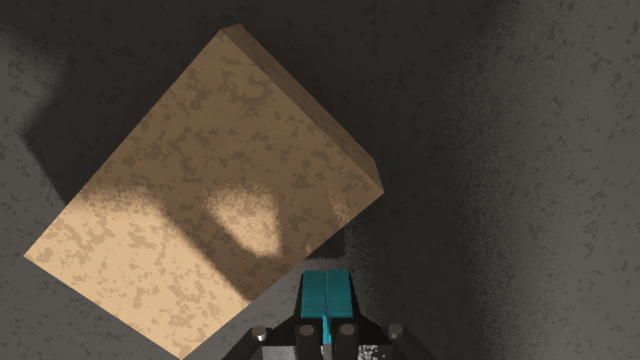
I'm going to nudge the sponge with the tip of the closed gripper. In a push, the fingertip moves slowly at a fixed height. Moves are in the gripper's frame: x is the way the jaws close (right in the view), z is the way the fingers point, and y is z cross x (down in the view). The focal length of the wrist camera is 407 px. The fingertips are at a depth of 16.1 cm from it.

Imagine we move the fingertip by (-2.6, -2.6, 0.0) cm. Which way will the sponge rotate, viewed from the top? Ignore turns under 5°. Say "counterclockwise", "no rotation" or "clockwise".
no rotation

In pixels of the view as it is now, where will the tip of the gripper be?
(255, 228)

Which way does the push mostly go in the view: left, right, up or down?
left
